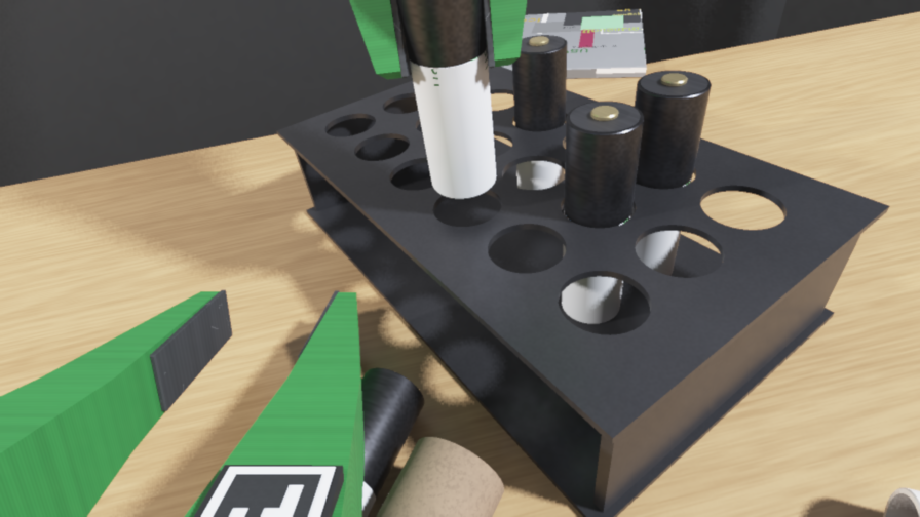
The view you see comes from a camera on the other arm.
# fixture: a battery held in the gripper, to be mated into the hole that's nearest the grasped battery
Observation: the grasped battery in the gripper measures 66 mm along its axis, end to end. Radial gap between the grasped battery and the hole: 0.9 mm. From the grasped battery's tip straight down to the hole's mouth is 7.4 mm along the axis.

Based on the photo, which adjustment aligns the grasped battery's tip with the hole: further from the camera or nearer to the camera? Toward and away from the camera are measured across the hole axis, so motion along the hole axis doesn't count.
Nearer
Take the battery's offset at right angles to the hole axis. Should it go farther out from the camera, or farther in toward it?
Farther in toward the camera, 2.8 mm.
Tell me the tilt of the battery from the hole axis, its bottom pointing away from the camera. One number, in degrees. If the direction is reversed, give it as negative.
6
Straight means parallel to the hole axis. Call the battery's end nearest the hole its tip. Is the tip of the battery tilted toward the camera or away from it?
away
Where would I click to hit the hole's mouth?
(467, 205)
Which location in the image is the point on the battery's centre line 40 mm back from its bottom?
(445, 39)
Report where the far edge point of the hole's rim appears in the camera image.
(464, 187)
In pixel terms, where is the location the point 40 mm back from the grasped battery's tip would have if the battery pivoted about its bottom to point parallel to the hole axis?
(445, 32)
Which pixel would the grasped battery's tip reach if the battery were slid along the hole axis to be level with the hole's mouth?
(466, 200)
